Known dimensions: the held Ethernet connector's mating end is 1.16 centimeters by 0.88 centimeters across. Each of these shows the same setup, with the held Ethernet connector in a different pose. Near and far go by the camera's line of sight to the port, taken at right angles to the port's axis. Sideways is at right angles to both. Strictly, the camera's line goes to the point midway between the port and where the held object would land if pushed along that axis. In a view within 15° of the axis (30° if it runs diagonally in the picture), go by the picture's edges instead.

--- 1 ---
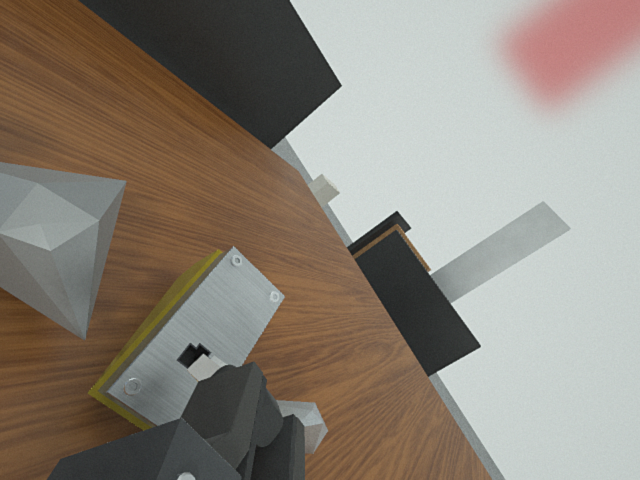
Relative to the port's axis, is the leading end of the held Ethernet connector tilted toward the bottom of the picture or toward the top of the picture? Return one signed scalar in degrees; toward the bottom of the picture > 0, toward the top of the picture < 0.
-19
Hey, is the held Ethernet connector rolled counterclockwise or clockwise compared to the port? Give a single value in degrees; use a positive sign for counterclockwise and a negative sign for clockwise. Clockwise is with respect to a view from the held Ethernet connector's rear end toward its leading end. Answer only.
-6
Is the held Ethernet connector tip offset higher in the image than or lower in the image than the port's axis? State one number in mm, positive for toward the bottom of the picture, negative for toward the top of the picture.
4.3
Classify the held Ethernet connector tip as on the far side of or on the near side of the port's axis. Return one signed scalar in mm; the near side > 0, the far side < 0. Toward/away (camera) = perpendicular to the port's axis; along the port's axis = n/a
7.2
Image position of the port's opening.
[195, 360]
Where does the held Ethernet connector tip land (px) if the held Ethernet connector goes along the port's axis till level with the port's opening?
[176, 373]

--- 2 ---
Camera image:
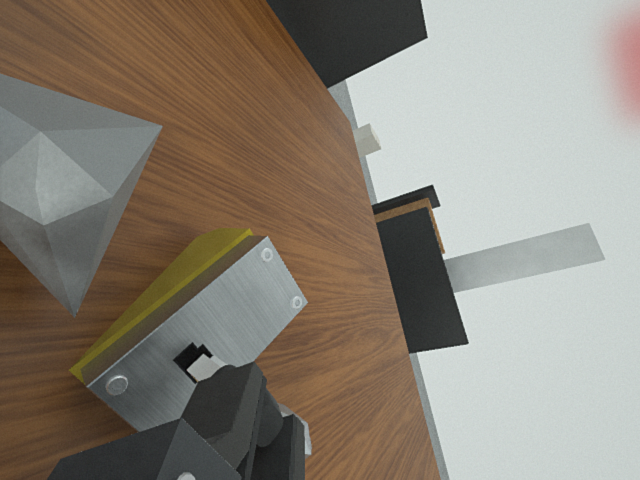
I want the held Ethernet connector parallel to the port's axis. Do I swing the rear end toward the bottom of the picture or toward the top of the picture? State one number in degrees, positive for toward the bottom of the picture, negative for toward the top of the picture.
0
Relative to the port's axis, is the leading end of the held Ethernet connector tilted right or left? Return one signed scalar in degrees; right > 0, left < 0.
0
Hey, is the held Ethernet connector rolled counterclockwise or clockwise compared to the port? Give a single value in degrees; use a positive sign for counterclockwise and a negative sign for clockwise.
0
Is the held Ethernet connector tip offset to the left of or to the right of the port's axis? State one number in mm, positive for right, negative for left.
0.0
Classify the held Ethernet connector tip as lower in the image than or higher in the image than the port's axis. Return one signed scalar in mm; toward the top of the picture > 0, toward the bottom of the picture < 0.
0.0
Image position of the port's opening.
[193, 363]
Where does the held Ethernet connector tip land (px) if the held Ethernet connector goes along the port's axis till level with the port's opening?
[193, 363]

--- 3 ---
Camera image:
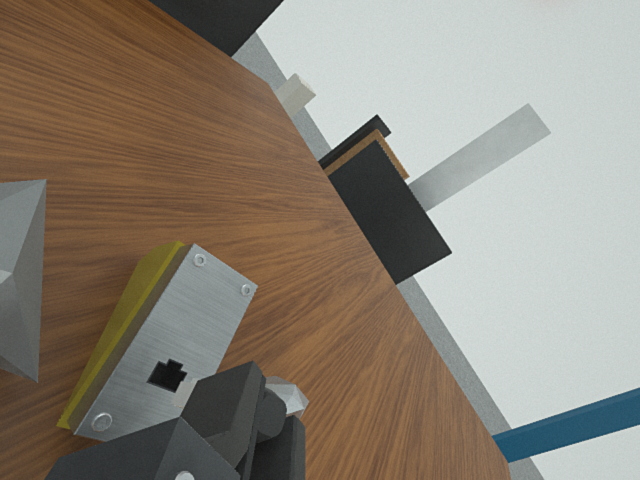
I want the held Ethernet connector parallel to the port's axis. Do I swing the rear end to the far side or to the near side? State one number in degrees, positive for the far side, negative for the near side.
-3
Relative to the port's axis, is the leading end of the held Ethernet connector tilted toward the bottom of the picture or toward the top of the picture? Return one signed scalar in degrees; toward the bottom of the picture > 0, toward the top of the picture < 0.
8
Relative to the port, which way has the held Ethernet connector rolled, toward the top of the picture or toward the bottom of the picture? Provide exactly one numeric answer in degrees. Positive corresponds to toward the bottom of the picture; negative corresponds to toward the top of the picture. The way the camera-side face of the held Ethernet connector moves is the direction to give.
-1
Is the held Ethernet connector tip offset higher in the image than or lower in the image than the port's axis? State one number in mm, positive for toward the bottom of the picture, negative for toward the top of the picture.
2.3
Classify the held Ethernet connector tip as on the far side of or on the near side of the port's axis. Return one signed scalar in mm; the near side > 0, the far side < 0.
2.7
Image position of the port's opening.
[167, 377]
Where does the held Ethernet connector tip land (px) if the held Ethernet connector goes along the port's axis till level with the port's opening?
[158, 380]

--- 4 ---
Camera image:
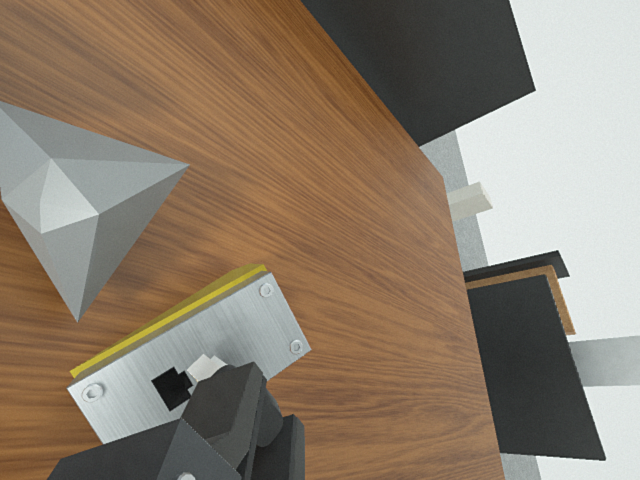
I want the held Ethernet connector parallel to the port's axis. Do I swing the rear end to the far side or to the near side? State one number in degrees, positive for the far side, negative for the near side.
-7
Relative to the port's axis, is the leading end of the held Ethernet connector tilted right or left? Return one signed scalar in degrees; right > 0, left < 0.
-17
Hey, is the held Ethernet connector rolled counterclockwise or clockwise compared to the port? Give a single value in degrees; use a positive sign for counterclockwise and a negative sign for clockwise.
9
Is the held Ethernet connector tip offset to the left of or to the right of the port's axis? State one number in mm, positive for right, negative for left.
10.9
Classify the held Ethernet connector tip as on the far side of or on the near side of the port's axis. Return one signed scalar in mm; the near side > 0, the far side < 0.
7.0
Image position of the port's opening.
[171, 388]
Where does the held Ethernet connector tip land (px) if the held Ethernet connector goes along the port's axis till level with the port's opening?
[202, 361]

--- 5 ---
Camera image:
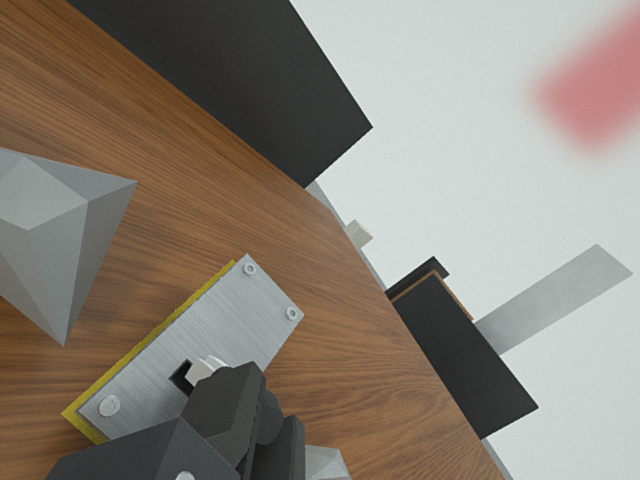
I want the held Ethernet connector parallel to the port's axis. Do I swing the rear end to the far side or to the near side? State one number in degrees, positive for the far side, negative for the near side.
-1
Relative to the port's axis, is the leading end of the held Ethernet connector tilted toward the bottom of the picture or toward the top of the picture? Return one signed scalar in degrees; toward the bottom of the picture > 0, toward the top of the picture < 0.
-25
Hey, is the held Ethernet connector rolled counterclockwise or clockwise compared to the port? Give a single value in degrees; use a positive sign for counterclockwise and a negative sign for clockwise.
20
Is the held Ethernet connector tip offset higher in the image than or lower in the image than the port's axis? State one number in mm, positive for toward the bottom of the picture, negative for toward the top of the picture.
-1.5
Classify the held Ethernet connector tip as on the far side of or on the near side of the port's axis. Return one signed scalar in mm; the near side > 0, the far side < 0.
-2.9
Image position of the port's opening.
[191, 381]
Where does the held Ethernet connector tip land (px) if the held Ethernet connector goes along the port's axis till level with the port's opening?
[199, 374]

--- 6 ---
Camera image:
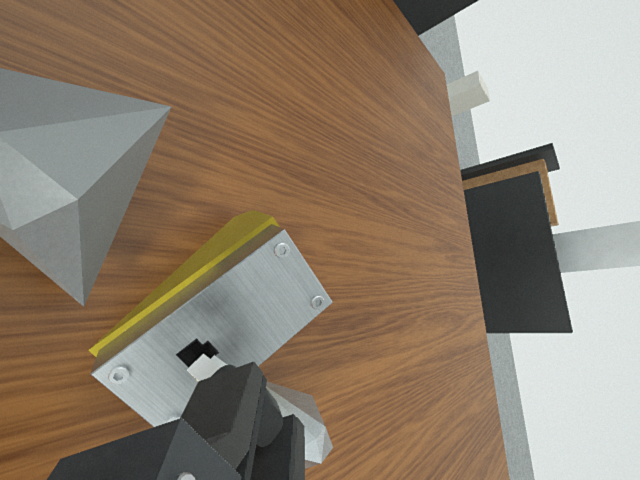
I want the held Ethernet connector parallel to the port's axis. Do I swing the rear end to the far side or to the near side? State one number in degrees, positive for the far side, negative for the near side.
4
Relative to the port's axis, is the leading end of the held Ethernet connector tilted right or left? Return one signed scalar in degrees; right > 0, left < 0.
-16
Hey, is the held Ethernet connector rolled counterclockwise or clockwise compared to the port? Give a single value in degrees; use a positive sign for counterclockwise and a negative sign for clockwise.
-2
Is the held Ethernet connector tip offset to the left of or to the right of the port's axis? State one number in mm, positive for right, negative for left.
1.1
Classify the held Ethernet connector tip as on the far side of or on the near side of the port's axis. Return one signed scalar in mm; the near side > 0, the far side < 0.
-1.9
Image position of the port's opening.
[198, 358]
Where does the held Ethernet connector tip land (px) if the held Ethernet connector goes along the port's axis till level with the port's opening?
[202, 362]

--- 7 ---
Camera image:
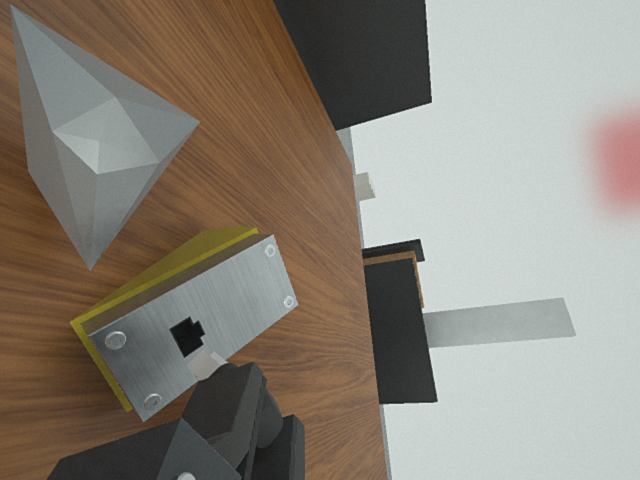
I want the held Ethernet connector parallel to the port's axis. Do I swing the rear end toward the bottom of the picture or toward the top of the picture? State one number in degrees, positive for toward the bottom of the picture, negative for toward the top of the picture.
-2
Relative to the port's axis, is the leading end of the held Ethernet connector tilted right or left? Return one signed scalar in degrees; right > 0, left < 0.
2
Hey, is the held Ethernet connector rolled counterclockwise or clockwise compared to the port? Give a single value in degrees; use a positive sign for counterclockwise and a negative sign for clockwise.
11
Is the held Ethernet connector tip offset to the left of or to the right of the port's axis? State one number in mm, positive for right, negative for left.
-1.5
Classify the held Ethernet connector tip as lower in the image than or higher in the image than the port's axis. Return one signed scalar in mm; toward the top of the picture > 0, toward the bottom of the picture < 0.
-5.3
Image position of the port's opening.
[187, 337]
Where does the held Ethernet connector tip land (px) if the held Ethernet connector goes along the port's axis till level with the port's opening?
[183, 351]

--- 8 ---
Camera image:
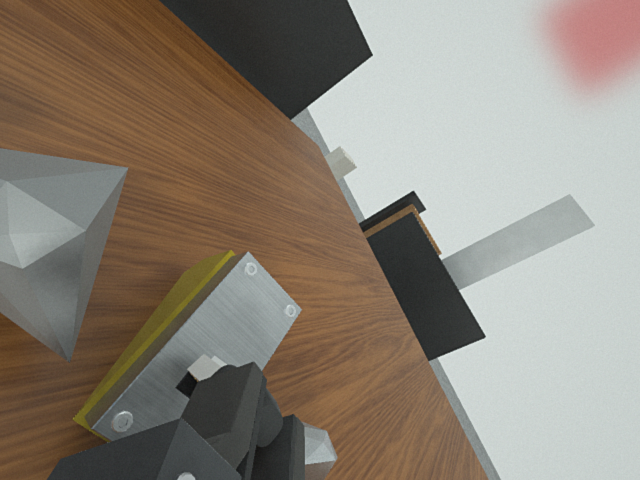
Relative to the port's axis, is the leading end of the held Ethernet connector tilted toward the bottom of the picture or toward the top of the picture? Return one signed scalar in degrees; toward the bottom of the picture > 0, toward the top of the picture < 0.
-10
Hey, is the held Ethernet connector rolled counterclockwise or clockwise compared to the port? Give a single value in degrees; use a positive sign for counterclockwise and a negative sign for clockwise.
-8
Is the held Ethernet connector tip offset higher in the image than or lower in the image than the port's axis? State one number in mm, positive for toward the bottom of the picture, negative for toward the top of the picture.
-5.0
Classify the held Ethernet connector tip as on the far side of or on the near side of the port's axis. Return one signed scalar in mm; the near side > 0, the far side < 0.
4.3
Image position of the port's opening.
[197, 387]
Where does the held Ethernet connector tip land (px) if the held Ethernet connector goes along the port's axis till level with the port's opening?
[193, 369]
